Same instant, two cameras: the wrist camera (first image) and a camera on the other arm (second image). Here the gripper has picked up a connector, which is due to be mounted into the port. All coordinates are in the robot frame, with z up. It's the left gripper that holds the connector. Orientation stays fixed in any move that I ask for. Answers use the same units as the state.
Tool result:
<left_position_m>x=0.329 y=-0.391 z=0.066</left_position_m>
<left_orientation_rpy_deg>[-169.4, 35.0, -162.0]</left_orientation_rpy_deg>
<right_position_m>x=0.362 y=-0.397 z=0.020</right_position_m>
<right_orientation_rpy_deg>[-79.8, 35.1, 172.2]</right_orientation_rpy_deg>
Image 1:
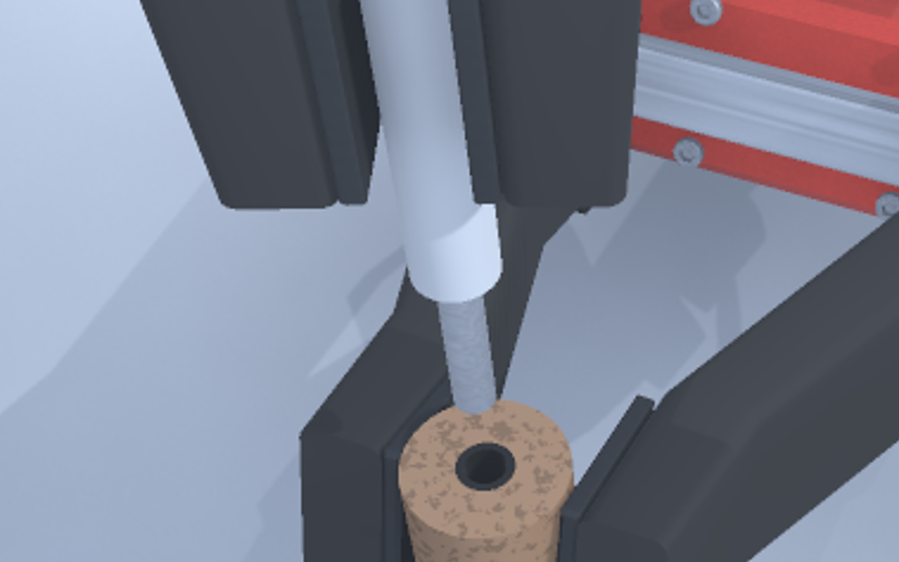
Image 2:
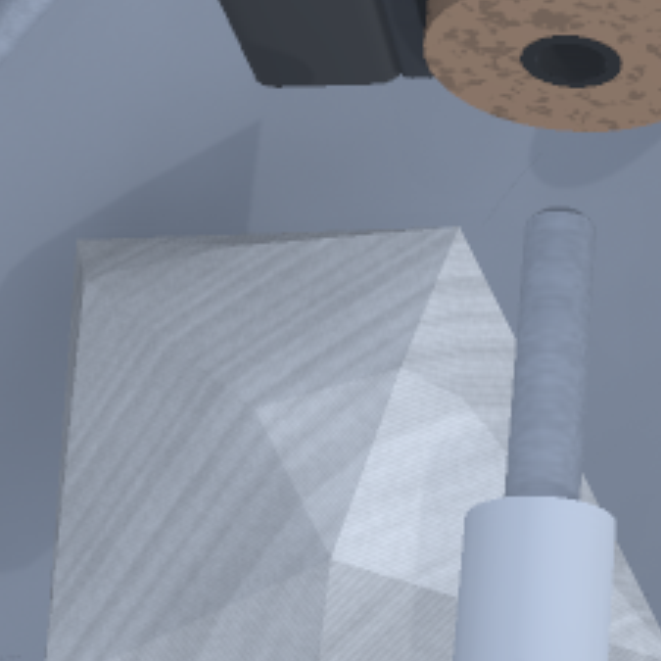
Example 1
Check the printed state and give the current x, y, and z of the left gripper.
x=0.329 y=-0.391 z=0.066
